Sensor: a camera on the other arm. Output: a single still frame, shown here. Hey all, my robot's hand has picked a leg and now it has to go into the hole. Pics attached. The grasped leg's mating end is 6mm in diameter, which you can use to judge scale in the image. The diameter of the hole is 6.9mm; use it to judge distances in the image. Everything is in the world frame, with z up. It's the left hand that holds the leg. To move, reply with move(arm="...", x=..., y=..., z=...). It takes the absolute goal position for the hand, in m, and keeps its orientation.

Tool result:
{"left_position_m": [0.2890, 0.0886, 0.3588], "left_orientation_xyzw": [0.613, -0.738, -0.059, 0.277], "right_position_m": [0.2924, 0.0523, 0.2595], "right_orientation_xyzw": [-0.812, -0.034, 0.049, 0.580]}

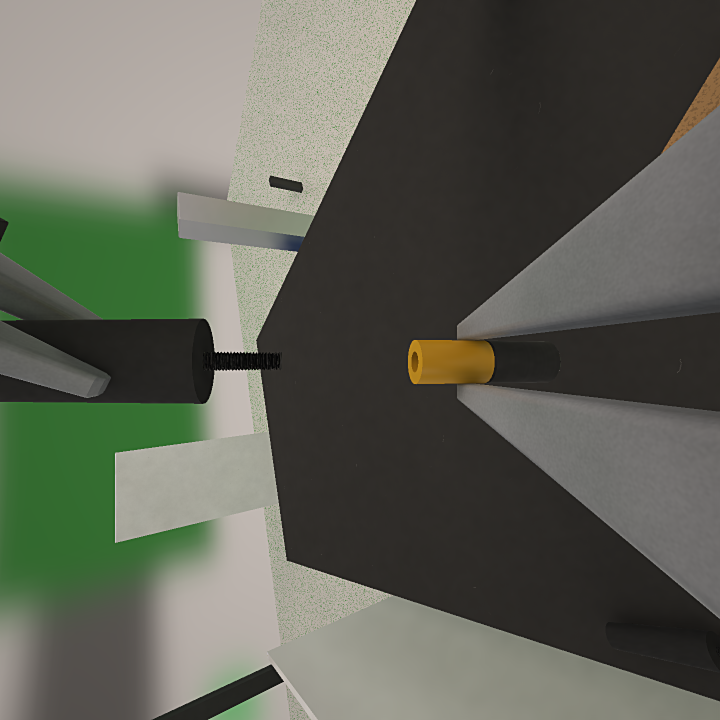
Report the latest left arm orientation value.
[0.613, -0.738, -0.059, 0.277]
